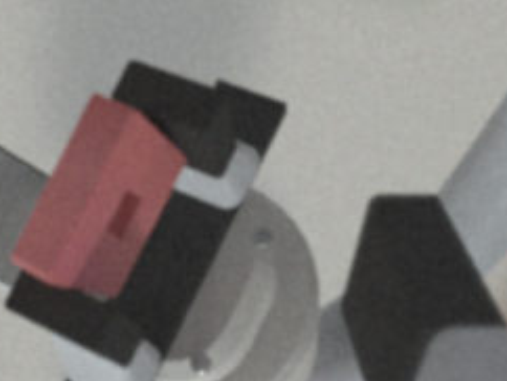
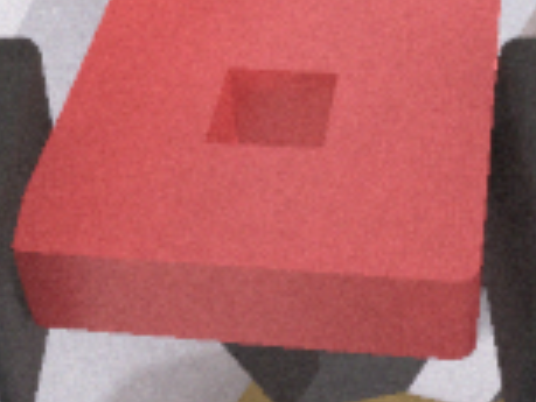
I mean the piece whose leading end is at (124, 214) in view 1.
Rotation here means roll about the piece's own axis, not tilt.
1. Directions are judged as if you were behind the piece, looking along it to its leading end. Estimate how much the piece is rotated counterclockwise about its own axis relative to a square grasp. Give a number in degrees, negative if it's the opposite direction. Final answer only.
-9
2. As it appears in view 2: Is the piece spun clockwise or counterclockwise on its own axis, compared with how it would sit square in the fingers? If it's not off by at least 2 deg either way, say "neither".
Clockwise
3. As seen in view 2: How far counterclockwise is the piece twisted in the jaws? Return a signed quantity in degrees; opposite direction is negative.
-9
